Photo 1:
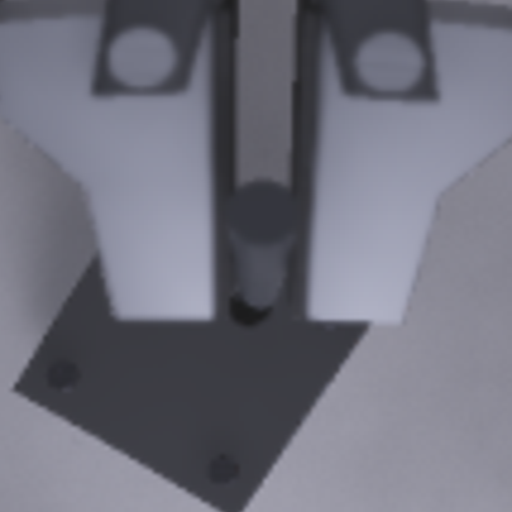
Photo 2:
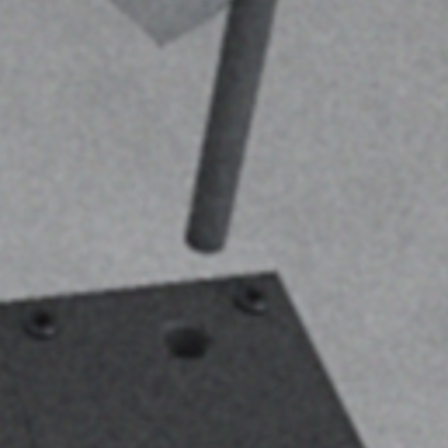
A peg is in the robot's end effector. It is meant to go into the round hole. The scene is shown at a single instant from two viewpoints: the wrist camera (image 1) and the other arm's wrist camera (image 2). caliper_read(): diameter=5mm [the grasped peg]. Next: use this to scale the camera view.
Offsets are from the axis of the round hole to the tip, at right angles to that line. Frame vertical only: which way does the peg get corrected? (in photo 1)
Toward the bottom

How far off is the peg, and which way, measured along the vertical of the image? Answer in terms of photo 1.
1.1 mm toward the top

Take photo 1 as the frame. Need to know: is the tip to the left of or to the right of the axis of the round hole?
Right
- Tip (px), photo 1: (260, 288)
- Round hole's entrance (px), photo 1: (249, 305)
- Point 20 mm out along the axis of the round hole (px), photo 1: (247, 293)
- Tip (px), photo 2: (204, 240)
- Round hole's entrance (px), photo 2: (186, 340)
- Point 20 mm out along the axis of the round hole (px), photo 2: (211, 216)
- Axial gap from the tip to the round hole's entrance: 14.6 mm
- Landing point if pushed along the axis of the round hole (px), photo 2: (187, 329)
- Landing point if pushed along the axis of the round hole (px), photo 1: (259, 298)
